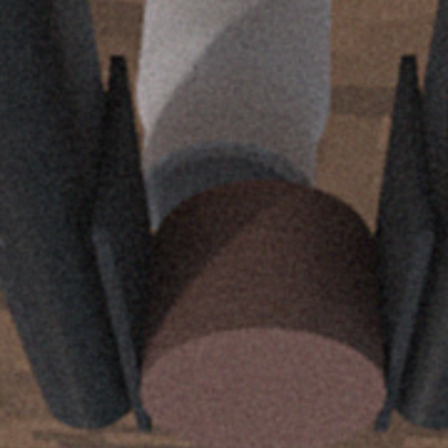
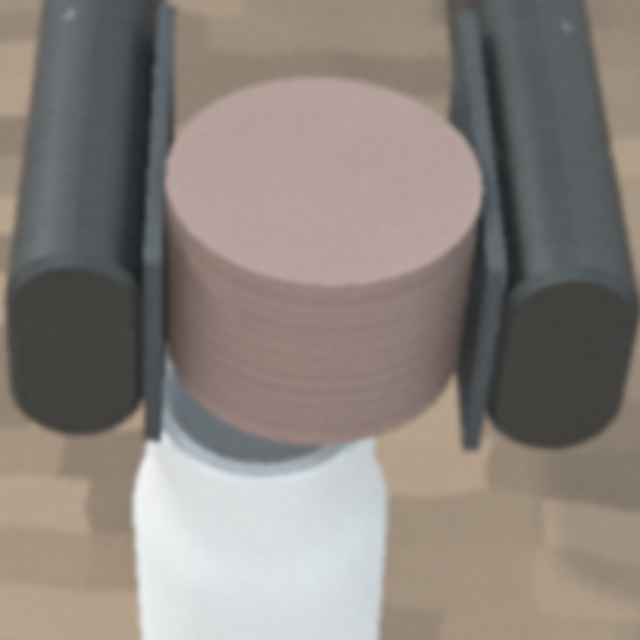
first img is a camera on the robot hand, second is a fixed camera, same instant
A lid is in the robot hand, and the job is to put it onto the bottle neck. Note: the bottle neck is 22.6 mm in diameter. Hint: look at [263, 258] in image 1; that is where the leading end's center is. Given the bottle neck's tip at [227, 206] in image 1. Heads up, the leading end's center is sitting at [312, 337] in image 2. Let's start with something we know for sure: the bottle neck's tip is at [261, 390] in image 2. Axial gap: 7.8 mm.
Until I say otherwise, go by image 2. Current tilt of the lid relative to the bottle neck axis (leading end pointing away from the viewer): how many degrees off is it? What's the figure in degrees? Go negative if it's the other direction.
-2.9
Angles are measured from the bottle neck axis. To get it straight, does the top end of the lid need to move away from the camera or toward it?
Toward
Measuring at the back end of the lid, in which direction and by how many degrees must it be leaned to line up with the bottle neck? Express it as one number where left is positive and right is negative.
+1.7°
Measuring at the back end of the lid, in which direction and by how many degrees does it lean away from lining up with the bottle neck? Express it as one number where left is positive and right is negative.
-1.7°
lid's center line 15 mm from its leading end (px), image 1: [263, 359]
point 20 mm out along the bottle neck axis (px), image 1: [219, 341]
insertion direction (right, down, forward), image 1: [0.03, -0.92, 0.40]
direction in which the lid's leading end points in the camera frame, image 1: [0.00, -0.90, 0.44]
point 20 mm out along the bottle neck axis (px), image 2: [261, 248]
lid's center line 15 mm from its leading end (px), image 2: [320, 220]
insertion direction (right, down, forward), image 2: [0.03, 0.70, 0.71]
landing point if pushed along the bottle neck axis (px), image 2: [310, 390]
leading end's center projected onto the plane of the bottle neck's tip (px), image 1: [265, 207]
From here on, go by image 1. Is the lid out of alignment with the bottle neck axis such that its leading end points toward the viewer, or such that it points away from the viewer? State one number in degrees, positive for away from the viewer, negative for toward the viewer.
3.0
